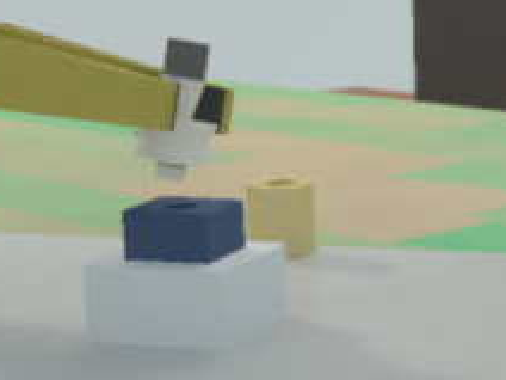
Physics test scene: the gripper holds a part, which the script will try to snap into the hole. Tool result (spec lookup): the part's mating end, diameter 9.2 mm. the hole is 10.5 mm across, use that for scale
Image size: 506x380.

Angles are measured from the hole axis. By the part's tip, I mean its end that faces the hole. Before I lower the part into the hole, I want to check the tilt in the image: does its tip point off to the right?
No

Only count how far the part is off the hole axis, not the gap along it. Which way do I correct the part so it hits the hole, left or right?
right
